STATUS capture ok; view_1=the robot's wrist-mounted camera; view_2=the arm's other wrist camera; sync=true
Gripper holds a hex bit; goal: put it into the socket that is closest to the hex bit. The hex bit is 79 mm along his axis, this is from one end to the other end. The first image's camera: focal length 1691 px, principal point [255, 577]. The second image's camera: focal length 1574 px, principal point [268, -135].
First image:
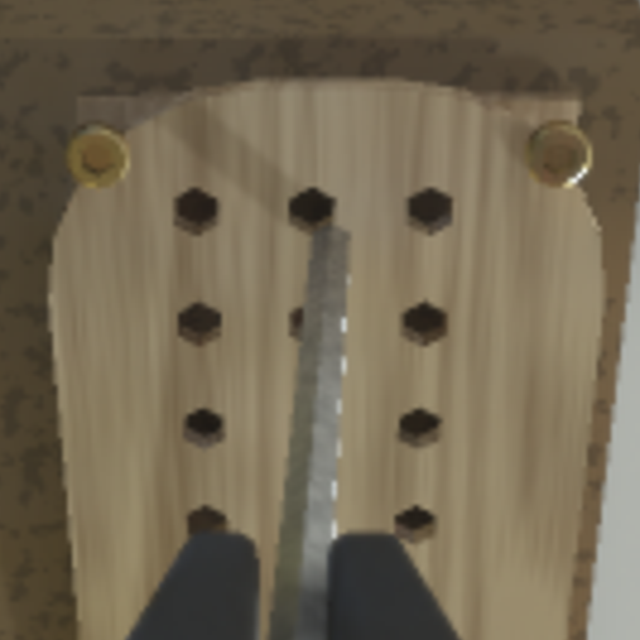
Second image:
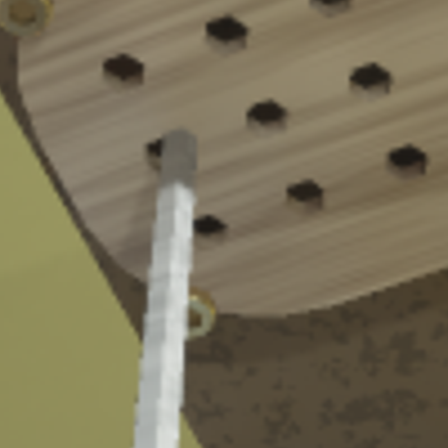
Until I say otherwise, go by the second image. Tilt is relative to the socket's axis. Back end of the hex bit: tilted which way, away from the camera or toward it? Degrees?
Away from the camera, 3°
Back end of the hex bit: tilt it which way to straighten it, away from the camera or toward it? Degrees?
Toward the camera, 3°
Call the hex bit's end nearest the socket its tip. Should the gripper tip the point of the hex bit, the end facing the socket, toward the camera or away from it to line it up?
Away from it
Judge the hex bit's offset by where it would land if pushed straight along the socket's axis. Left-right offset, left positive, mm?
-1.3 mm
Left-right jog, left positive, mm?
1.3 mm
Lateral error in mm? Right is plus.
1.3 mm
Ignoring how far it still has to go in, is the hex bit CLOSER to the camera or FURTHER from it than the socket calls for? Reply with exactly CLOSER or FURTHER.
CLOSER
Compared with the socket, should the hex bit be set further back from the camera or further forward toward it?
Further back
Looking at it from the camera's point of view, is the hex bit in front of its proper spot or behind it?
front
